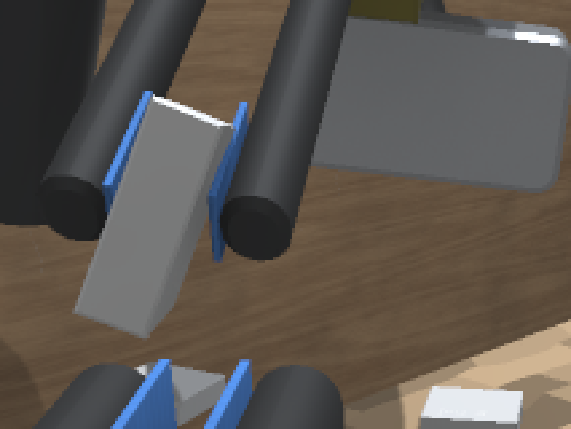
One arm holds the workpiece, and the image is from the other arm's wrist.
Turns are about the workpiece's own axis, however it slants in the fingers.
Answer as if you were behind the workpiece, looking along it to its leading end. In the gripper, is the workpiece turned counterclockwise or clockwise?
counterclockwise
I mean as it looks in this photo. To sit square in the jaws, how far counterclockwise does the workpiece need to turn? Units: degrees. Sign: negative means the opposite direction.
16
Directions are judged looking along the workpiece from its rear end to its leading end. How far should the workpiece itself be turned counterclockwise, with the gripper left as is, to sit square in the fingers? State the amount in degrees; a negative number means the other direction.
-16
